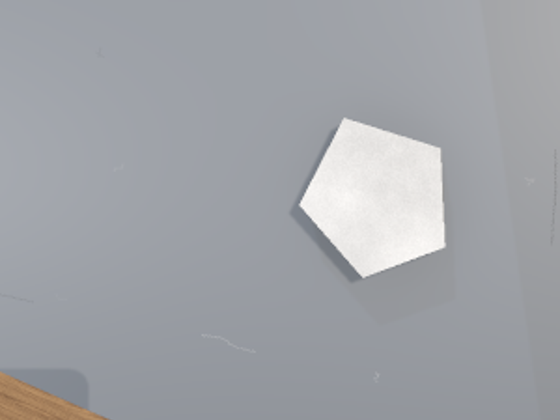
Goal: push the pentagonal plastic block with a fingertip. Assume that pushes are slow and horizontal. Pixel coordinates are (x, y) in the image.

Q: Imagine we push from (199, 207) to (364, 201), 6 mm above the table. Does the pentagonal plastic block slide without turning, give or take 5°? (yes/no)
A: yes
